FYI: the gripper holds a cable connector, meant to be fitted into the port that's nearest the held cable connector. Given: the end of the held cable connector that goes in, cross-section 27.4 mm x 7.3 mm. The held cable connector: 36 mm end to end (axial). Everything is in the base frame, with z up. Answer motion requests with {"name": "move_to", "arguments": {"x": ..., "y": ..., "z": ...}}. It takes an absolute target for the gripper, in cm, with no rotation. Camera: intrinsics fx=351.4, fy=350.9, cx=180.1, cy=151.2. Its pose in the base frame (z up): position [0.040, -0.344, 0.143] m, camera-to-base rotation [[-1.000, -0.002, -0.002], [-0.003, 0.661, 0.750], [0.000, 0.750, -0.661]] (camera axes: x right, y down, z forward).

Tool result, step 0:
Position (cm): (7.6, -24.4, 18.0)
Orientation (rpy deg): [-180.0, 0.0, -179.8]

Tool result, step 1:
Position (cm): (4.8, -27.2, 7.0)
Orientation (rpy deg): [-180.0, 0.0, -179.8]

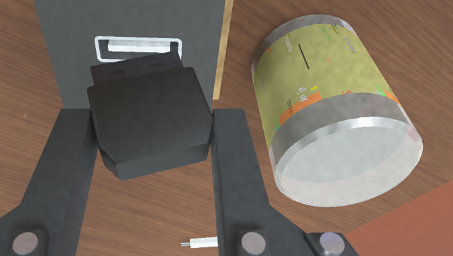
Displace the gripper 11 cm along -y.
{"name": "move_to", "arguments": {"x": 4.8, "y": -38.2, "z": 7.0}}
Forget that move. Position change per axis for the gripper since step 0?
(-2.8, -2.8, -11.0)
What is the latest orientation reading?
[-180.0, 0.0, -179.8]
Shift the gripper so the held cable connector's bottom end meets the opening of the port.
{"name": "move_to", "arguments": {"x": 4.9, "y": -26.7, "z": 5.4}}
